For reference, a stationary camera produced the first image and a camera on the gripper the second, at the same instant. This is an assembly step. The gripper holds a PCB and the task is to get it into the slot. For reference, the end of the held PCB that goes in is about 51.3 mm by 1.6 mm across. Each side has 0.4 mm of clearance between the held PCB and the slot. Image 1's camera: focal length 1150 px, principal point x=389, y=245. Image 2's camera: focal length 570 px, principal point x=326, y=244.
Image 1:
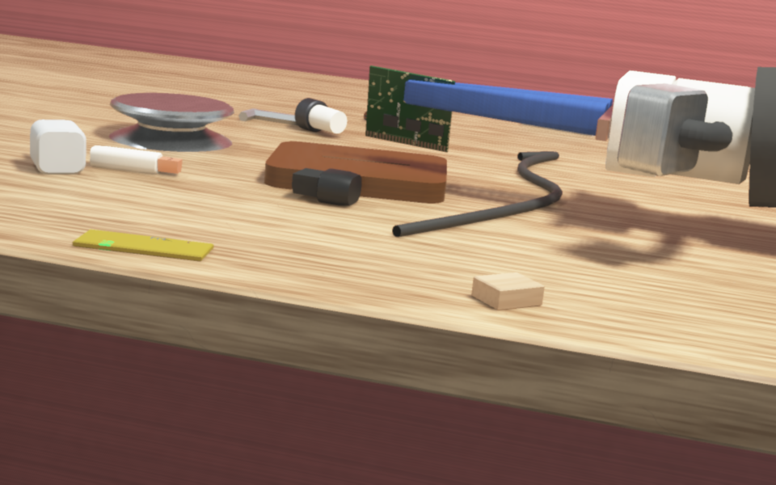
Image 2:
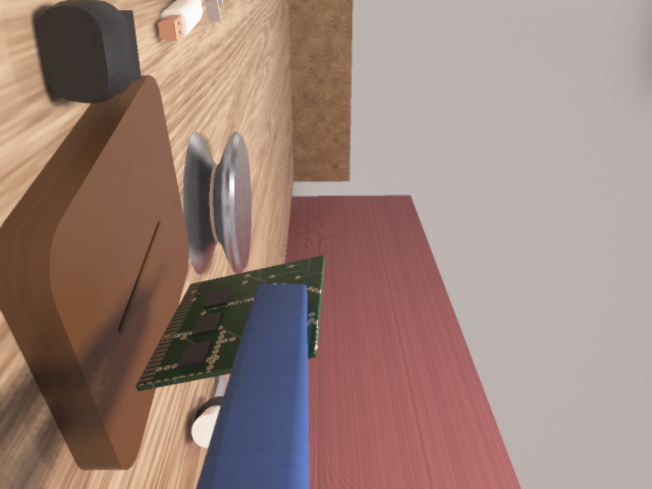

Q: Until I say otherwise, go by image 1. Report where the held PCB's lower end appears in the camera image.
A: x=406, y=144
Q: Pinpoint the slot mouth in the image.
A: x=365, y=160
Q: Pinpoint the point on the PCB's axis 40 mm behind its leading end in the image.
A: x=411, y=81
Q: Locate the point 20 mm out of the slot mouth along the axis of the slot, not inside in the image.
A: x=368, y=127
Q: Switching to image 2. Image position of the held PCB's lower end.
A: x=167, y=330
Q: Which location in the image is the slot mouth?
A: x=142, y=270
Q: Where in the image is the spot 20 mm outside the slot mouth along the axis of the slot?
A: x=206, y=270
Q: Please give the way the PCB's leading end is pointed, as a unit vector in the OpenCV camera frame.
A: [-0.97, 0.21, 0.14]
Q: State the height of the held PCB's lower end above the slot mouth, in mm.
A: 12.1 mm
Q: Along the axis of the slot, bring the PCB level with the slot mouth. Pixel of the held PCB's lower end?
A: x=124, y=330
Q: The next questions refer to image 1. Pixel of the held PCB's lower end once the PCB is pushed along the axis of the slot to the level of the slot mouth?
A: x=404, y=163
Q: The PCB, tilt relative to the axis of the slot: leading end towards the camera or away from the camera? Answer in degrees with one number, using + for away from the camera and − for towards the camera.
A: 15
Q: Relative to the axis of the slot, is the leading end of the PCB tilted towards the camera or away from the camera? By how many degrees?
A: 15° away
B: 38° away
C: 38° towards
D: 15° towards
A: A
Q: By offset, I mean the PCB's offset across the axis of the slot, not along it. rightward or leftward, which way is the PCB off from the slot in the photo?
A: rightward
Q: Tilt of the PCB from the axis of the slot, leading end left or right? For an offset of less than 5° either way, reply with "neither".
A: neither
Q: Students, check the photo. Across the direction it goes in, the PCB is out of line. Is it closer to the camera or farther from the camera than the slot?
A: Farther
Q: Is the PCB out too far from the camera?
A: Yes
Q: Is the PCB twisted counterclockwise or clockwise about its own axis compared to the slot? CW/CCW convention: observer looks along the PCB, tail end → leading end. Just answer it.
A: clockwise
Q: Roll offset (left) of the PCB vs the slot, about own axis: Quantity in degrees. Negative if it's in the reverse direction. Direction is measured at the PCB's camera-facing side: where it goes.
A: 14
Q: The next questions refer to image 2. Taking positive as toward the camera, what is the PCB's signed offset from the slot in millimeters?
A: +15.1 mm
